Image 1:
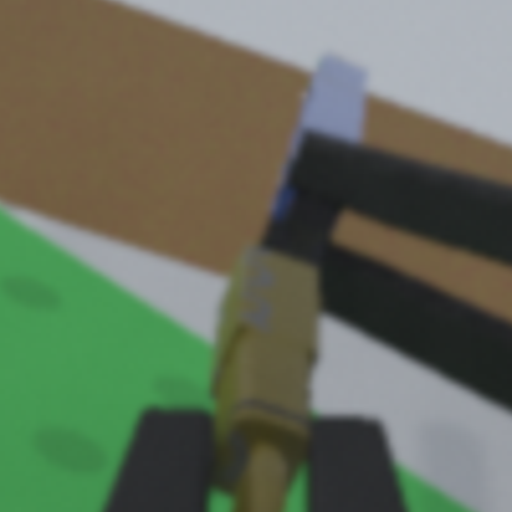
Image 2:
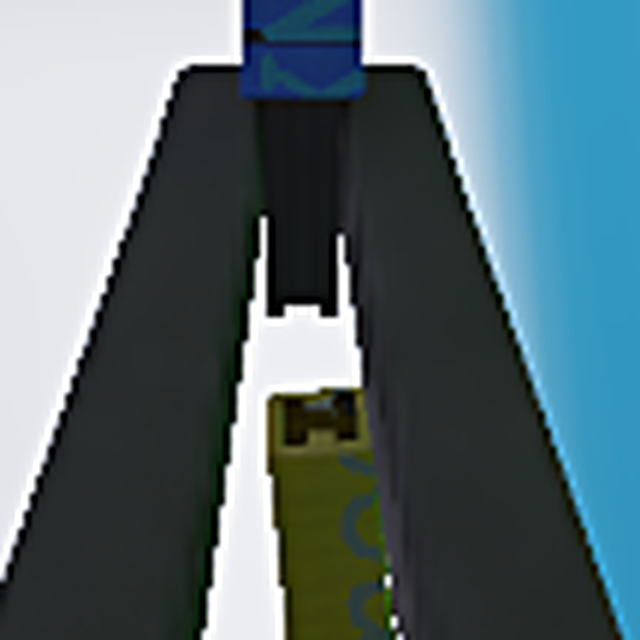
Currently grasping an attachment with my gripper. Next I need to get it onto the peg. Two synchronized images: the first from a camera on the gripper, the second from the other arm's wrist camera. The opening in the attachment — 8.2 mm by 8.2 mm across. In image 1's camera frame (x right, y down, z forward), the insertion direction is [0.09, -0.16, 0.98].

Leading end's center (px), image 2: (319, 419)
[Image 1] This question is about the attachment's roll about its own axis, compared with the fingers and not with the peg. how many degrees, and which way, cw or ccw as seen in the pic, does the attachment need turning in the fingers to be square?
19° ccw
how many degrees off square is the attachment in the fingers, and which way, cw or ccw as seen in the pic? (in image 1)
19° cw
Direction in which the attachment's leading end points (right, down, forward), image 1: [0.02, -0.28, 0.96]
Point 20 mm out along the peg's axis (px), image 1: (291, 289)
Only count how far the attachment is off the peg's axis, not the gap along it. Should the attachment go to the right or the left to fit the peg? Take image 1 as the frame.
It should go to the right.
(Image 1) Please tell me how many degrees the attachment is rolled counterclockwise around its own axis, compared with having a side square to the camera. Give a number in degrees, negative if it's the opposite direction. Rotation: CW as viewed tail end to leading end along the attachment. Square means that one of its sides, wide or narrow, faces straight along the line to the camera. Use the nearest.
-19
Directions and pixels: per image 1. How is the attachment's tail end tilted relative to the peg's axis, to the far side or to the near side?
Far side
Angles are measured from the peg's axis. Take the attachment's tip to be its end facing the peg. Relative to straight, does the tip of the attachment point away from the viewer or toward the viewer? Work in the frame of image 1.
toward
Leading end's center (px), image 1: (268, 289)
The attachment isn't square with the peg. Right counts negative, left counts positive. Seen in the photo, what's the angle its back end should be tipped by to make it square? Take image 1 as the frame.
5°
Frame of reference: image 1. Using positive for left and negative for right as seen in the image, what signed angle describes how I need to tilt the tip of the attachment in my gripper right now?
-5°
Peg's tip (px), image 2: (301, 294)
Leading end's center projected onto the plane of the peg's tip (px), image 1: (278, 250)
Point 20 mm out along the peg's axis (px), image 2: (301, 453)
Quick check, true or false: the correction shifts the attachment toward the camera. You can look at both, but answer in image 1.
True
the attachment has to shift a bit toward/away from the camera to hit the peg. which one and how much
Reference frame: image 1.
toward, 1.5 mm
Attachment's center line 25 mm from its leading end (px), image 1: (263, 375)
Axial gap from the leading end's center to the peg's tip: 18.3 mm
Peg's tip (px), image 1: (301, 247)
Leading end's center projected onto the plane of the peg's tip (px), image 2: (320, 275)
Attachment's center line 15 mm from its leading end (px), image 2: (331, 541)
